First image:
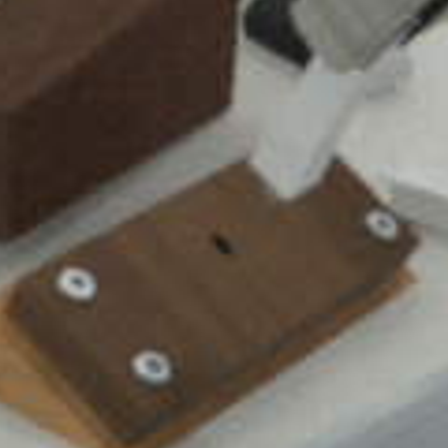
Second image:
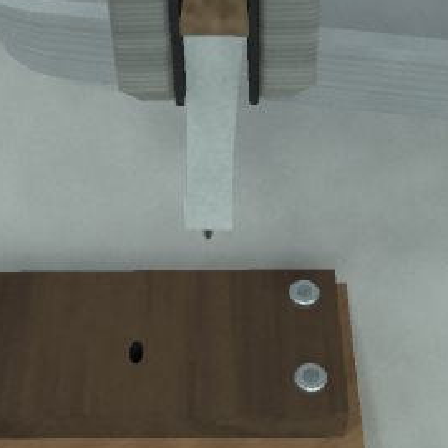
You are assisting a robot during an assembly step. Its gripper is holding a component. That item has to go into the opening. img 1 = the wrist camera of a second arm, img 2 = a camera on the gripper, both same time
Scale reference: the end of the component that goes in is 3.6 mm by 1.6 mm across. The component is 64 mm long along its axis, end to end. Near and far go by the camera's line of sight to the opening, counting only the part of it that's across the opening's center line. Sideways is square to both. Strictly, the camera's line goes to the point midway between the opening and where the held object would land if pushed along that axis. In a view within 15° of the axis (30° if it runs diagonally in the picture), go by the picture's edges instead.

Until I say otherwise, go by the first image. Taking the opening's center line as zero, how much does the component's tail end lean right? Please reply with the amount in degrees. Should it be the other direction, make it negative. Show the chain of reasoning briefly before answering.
Tip at (269, 195)
20 mm back along its center line: (334, 85)
If it were straight, that would be at (342, 87)
The difference has a component of 7.4 px left
At about 8.31 px/mm, that's 7.4 / 8.31 = 0.9 mm
Its tail end leans asin(0.9 / 20) = 3° that way, so its tip points right
Final answer: -3
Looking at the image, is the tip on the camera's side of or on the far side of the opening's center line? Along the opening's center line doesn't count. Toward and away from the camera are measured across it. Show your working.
The first image: tip at (269, 195), opening at (222, 245)
The second image: tip at (208, 229), opening at (136, 352)
Let g be the gap along the axis, d the offset away from the first image's camera, and s the offset to the right in the first image
s ≈ 1.5 mm
In the first image it looks 8.6 mm out along the axis: 0.74 g + 0.68 d = 8.6
In the second image it looks 12.5 mm across the axis (right is positive): -0.99 d - 0.14 s = 12.5
Solving: g = 23.4 mm, d = -12.8 mm
Final answer: camera's side
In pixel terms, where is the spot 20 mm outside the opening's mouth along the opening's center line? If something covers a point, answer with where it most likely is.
(283, 153)
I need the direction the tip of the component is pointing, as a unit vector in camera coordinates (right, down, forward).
[-0.28, 0.50, 0.82]
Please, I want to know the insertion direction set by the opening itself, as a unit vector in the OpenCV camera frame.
[-0.33, 0.49, 0.81]
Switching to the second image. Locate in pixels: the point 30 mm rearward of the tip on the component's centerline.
(212, 68)
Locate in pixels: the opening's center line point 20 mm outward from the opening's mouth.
(124, 275)
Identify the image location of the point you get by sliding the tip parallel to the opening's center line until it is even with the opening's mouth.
(210, 322)
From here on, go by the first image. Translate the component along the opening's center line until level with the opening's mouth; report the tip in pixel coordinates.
(196, 303)
